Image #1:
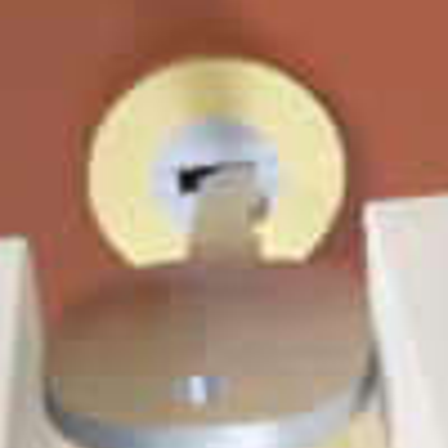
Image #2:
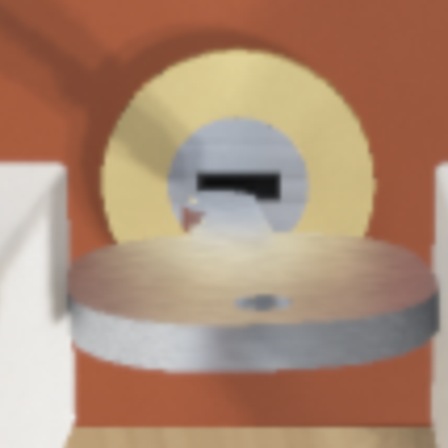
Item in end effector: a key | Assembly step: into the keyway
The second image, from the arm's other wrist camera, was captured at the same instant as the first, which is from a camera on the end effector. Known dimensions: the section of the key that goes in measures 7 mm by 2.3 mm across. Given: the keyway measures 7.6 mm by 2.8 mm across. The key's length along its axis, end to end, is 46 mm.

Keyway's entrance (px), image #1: x=216, y=177
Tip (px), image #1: x=240, y=175
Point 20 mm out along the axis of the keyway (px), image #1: x=229, y=275
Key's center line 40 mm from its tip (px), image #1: x=201, y=400
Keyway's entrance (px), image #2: x=238, y=186
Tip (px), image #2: x=211, y=202
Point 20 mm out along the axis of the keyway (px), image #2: x=227, y=235
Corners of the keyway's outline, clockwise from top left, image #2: x=196, y=171, x=279, y=171, x=279, y=201, x=197, y=201
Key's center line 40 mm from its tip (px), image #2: x=261, y=321
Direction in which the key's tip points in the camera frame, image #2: [-0.14, -0.22, 0.96]
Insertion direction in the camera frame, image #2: [0.00, -0.22, 0.97]
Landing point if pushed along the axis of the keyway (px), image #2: x=213, y=197
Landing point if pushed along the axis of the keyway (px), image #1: x=239, y=165
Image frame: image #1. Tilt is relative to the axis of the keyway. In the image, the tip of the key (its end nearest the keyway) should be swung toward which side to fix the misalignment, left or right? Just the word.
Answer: left
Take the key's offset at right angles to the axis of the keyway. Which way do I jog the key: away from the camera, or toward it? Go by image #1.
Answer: away
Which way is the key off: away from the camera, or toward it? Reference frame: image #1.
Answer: toward
